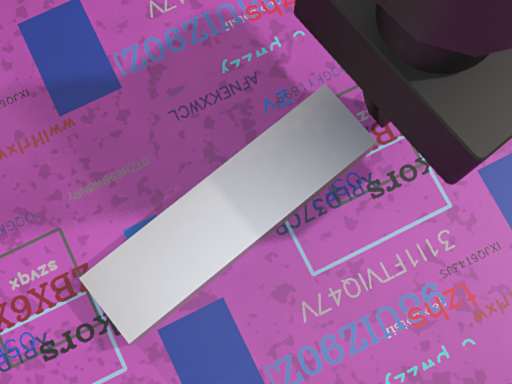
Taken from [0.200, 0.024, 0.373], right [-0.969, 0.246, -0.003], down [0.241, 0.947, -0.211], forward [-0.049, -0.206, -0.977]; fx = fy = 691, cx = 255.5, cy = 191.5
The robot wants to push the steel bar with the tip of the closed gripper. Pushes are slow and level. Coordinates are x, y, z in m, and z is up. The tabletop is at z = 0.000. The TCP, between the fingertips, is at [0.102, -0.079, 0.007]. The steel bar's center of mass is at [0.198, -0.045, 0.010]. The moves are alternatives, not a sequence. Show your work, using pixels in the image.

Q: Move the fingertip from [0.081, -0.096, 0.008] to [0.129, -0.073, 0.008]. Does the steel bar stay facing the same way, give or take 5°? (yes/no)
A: Center of mass: [231, 212]
Path: [411, 76] to [341, 133]
Looking along the push, its line passes 0.004 m left of the center of mass.
That leaves almost no lever to turn it.
Answer: yes

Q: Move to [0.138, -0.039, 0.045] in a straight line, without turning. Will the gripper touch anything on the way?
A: Path of the gripper's tip: [384, 113] to [350, 181]
Height above the table: 0.007 m to 0.045 m
After 0.013 m, a finger hits the steel bar at [358, 117].
Answer: Yes
